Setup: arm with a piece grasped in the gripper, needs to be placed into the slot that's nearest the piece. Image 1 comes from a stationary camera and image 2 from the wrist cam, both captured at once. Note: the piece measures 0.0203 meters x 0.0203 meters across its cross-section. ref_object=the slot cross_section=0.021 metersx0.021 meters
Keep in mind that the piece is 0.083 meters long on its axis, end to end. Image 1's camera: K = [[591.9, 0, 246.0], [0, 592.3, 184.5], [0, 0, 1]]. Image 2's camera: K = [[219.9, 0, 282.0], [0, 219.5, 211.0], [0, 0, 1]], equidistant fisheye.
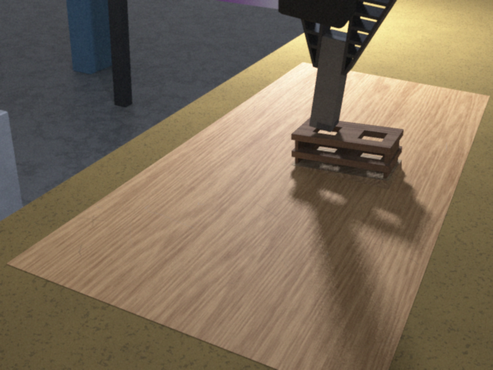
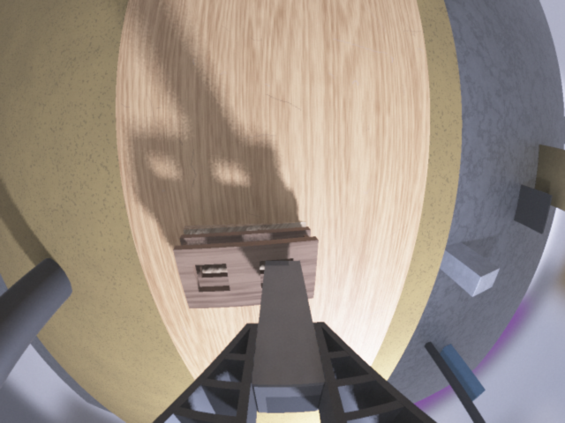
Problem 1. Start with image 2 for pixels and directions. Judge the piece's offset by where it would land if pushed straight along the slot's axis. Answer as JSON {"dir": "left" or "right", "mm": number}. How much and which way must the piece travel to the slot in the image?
{"dir": "left", "mm": 3.2}
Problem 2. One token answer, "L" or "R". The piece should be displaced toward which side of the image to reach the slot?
L
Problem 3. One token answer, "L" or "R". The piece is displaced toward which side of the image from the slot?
R
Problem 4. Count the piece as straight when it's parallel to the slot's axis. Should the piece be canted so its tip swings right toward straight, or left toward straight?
Left
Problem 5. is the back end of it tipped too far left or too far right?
left
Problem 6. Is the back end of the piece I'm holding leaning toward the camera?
Yes.
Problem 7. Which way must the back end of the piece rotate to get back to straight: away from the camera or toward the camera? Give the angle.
Away from the camera, 7°
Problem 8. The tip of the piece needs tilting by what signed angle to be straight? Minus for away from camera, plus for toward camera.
+7°
